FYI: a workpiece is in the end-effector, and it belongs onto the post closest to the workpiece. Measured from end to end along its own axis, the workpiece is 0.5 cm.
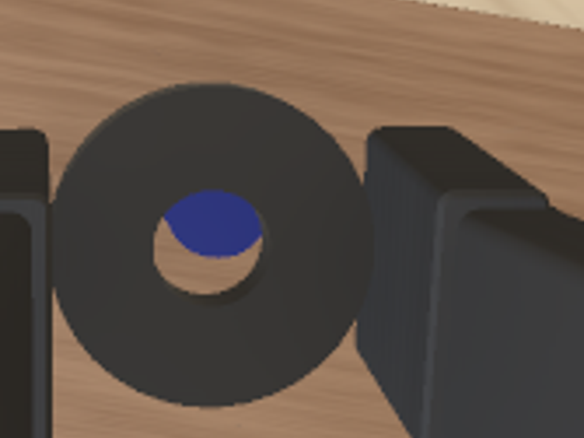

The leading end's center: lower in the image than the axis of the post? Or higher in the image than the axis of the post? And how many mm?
3.4 mm lower
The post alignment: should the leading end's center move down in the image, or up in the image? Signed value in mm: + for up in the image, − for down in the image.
3.4
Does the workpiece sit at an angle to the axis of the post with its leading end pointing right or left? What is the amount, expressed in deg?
0 degrees
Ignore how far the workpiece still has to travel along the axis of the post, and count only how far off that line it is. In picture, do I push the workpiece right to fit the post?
Yes
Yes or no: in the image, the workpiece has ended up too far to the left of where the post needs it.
Yes
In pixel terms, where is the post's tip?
(218,205)
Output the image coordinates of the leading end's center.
(205,238)
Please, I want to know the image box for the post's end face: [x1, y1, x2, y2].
[164, 151, 272, 258]
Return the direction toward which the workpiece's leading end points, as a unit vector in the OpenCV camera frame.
[-0.02, -0.09, 1.00]
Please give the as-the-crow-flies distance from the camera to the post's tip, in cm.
12.1 cm
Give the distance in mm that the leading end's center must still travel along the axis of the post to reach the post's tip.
Can't tell exactly from nearly end-on: probably 0 to 7 mm. A side view would settle it.
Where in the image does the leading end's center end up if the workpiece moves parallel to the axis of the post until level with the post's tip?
(205,238)
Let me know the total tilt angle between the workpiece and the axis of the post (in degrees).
0
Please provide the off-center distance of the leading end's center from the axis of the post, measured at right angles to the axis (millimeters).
3.6
